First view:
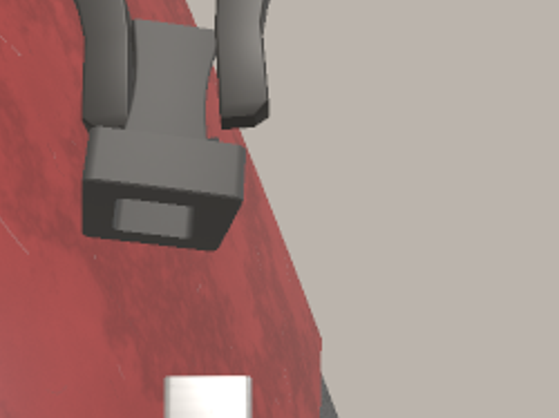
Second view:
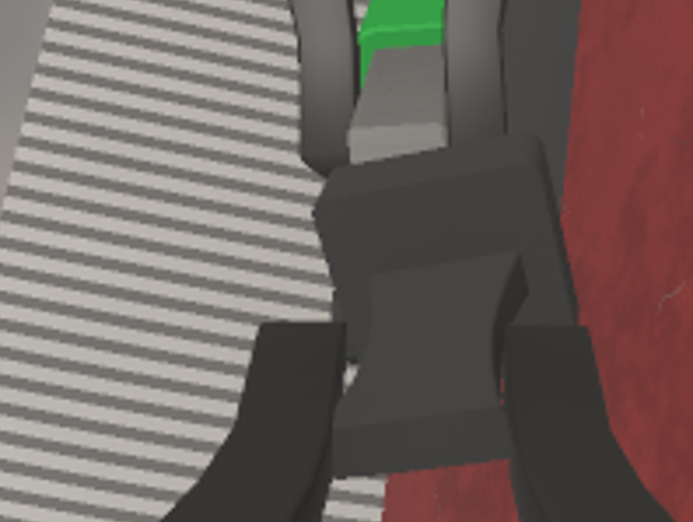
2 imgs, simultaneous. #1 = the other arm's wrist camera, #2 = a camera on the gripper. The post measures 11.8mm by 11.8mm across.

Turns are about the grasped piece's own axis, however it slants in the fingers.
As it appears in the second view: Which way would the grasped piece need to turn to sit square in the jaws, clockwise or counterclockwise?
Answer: Clockwise
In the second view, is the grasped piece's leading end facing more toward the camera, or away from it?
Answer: Away
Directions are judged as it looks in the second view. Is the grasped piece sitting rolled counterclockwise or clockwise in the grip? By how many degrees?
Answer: 15° counterclockwise
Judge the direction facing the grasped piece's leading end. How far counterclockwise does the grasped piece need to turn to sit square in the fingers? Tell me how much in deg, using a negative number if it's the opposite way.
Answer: 15
